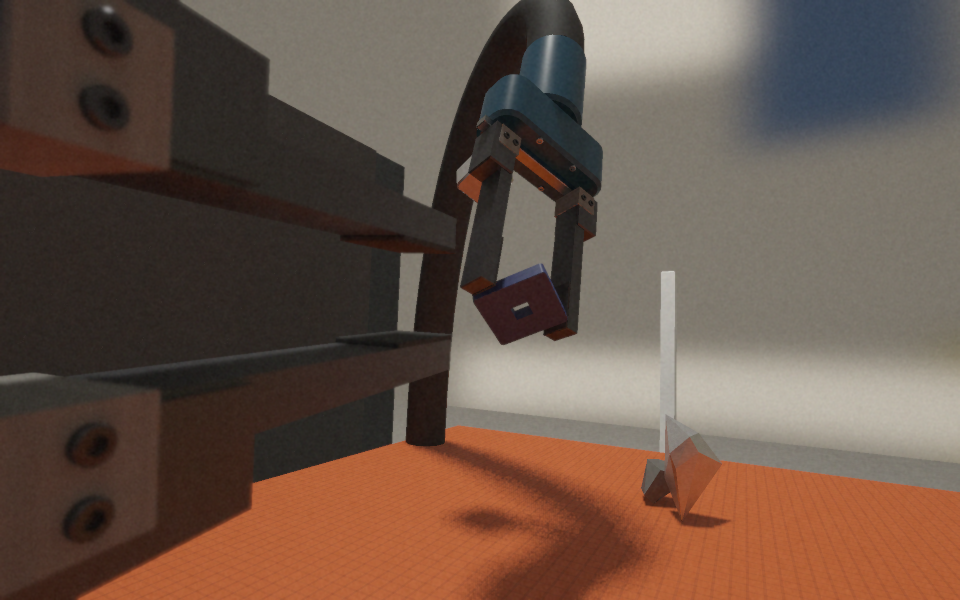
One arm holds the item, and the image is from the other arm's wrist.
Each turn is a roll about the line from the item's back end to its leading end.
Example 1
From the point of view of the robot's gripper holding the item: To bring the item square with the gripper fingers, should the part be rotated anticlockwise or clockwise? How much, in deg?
clockwise, 25 deg
